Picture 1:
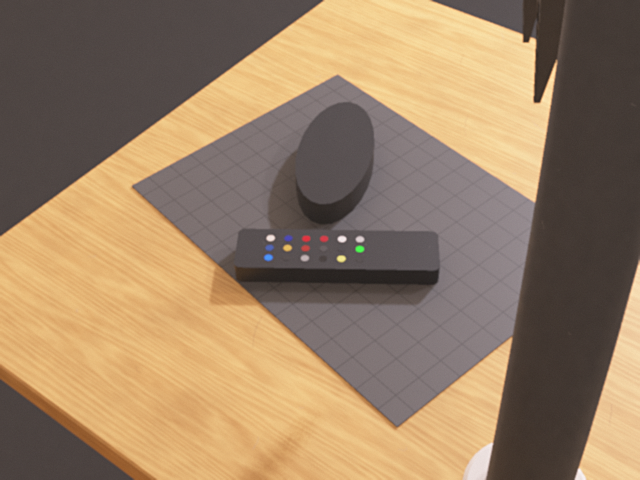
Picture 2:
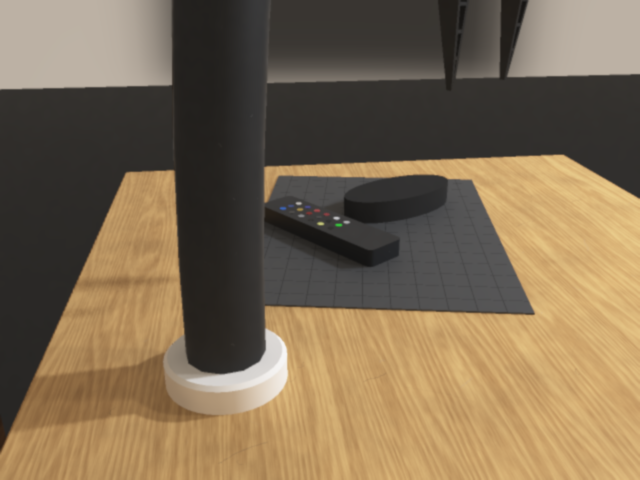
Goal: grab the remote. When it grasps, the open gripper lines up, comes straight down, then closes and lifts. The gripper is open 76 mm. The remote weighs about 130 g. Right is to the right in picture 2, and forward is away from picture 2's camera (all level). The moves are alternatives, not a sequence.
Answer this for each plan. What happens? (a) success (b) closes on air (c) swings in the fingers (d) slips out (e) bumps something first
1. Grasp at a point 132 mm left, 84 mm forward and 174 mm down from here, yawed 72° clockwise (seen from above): e
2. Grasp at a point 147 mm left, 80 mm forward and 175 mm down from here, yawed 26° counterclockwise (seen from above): e
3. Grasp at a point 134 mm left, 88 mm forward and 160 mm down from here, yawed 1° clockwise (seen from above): b
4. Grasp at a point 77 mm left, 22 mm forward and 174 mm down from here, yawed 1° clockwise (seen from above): a
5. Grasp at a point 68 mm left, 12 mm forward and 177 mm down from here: b
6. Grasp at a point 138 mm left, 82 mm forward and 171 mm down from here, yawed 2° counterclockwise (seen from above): a
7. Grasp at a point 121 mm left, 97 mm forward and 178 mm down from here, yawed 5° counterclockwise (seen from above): e
